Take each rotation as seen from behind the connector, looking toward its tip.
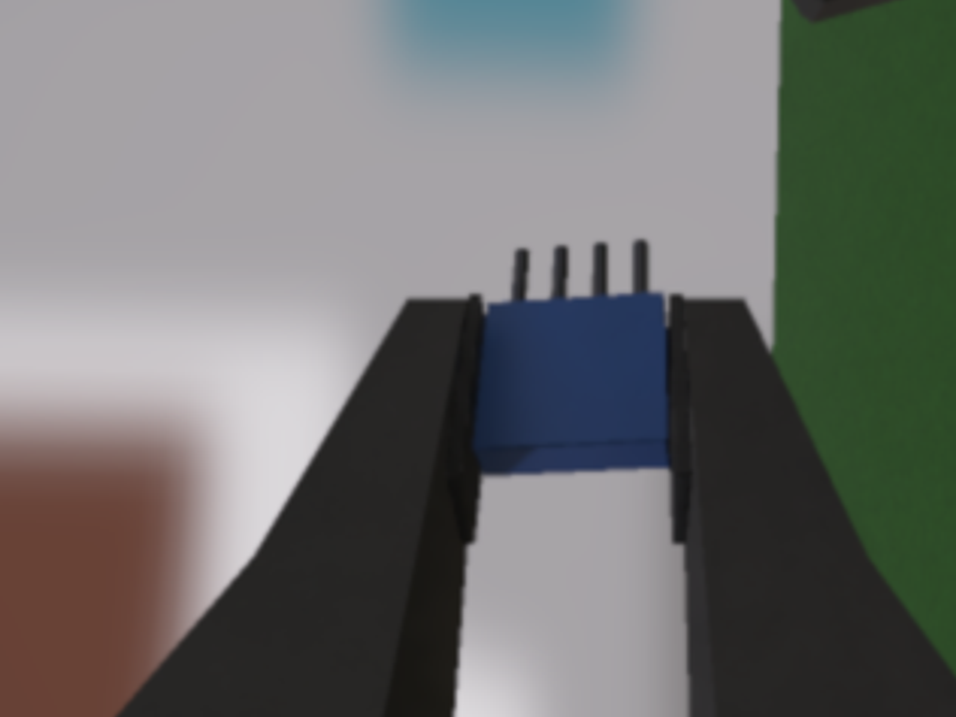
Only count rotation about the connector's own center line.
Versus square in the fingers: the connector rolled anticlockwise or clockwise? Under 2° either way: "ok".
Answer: anticlockwise
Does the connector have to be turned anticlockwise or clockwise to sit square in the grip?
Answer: clockwise
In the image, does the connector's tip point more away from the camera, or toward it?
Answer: away
